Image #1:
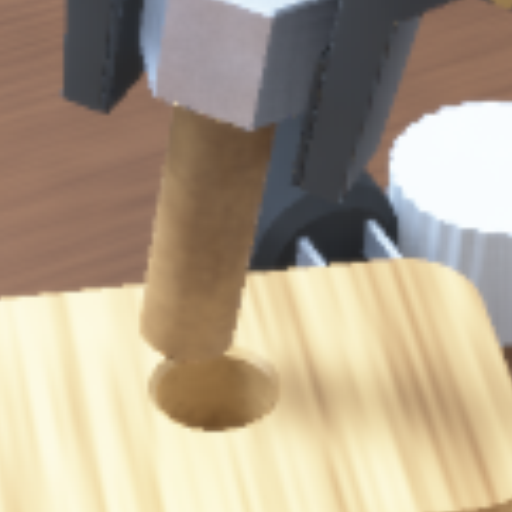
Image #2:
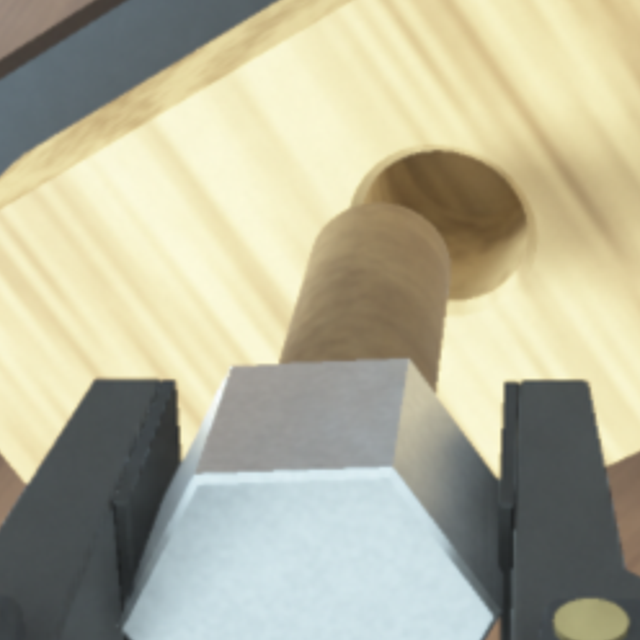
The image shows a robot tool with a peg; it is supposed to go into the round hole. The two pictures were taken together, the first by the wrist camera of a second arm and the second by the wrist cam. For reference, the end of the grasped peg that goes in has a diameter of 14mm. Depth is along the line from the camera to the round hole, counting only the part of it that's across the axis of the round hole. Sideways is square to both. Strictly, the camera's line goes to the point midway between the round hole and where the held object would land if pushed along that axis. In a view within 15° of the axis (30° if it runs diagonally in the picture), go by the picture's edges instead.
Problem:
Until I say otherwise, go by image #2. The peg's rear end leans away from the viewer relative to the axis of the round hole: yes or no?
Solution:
No
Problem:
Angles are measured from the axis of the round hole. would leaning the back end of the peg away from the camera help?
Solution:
yes
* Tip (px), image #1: (184, 341)
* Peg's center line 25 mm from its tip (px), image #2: (357, 379)
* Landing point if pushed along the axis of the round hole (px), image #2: (395, 228)
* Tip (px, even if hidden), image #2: (381, 259)
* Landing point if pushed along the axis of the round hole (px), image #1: (184, 377)
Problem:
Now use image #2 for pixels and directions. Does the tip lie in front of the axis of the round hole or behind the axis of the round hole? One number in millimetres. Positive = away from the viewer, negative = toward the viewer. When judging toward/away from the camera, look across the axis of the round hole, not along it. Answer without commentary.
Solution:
2
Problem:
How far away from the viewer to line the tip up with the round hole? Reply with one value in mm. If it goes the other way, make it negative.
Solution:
-2
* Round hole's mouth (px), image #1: (214, 386)
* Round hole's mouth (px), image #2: (442, 232)
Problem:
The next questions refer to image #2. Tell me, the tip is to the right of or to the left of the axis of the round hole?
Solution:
Left
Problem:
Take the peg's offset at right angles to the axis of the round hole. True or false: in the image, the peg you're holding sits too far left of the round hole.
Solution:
True
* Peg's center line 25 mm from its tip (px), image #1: (210, 194)
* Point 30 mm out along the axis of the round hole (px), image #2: (379, 389)
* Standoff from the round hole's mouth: 7 mm
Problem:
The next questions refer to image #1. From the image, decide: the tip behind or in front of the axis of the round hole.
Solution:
Behind
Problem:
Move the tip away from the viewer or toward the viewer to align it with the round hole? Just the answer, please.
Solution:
Toward
